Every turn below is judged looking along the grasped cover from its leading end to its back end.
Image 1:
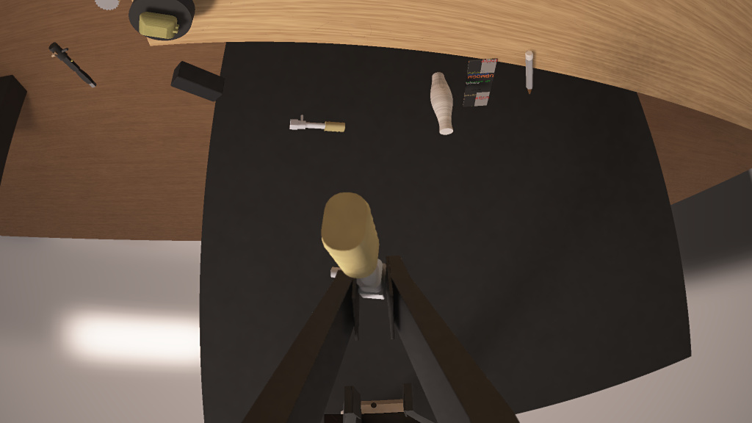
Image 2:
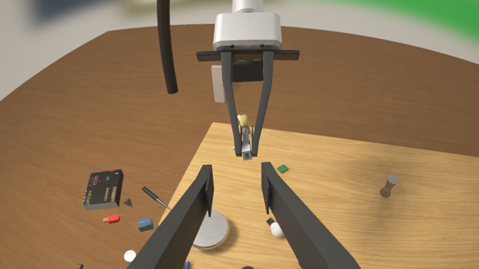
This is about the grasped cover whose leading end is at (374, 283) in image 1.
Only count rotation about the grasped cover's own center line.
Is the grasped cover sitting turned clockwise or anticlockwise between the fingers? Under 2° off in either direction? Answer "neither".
Anticlockwise
